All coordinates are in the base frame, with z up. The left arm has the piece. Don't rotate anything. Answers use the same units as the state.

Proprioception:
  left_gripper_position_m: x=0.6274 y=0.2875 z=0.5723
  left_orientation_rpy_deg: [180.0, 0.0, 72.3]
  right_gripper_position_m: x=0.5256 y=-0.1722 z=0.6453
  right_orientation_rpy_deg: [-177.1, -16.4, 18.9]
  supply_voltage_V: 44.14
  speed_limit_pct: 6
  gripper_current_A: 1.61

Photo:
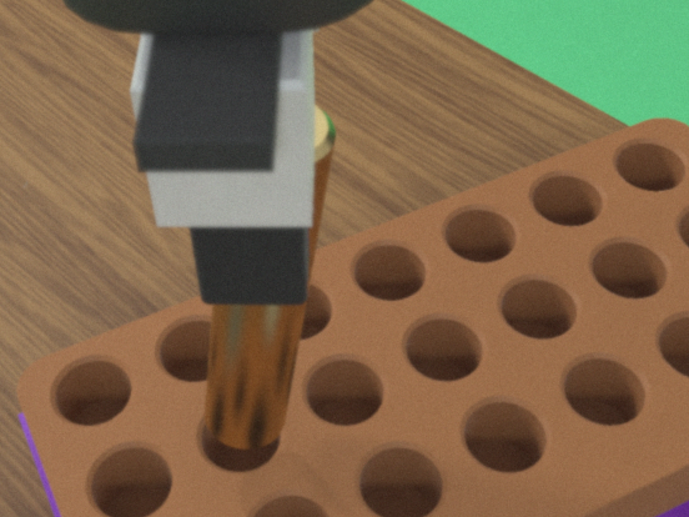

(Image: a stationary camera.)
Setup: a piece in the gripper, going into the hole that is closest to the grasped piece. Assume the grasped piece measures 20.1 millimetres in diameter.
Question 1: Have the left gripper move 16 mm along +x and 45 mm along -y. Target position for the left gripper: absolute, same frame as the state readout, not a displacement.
x=0.6434 y=0.2425 z=0.5723
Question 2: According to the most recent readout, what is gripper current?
1.61 A
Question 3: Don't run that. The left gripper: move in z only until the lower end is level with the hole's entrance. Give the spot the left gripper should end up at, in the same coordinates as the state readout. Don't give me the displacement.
x=0.6274 y=0.2875 z=0.5603
